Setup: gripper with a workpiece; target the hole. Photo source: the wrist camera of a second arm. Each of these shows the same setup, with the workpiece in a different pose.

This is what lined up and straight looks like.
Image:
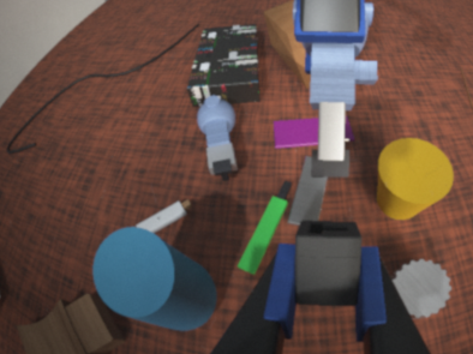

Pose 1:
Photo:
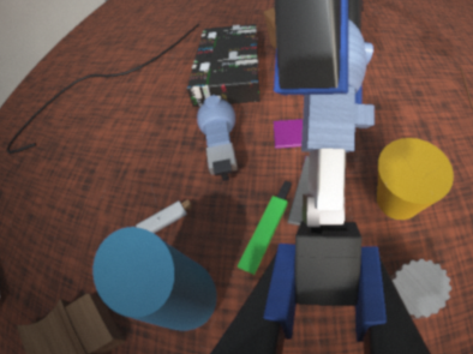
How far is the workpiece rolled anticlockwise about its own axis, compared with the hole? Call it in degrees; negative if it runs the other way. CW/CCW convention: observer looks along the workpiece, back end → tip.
13
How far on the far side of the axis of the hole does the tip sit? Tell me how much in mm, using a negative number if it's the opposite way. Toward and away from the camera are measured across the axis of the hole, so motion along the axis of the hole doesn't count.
-5.1
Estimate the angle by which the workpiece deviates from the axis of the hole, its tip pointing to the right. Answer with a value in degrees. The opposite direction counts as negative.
0
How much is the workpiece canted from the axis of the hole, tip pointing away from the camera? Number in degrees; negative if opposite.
-5
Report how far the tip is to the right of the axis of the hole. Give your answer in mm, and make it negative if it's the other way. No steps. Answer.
-1.8
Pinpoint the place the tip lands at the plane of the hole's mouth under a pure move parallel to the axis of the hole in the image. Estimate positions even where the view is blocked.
(322, 232)
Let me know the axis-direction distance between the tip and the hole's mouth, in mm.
3.1

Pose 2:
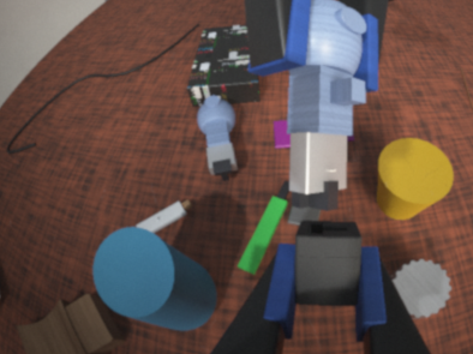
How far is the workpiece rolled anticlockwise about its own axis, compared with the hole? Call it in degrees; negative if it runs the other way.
-42
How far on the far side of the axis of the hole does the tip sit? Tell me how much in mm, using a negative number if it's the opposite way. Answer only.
-4.6
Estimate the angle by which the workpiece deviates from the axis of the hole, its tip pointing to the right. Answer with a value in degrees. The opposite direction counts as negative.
0
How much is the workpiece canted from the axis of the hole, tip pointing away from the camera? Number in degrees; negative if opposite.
0
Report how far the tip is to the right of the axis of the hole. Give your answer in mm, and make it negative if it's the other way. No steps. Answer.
-3.3
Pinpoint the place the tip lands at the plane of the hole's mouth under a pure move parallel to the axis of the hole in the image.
(317, 232)
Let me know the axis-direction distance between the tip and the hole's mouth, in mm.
7.9

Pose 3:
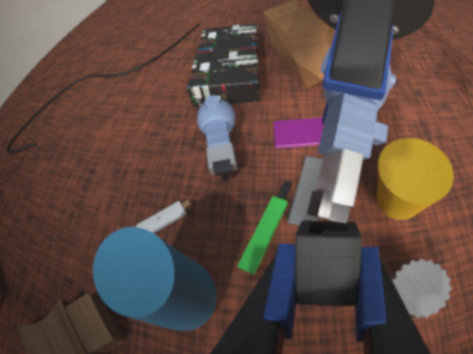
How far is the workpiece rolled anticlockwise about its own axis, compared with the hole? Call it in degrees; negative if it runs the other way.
21
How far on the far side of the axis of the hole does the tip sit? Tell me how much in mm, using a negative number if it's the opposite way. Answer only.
1.5
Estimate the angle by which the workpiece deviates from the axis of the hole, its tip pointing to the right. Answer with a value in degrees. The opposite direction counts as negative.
-11
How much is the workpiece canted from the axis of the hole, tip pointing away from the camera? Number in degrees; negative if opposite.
-14
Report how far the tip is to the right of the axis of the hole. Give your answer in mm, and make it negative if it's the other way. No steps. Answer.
-0.3
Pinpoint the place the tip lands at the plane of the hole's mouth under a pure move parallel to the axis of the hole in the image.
(327, 226)
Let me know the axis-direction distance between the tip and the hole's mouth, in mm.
2.6
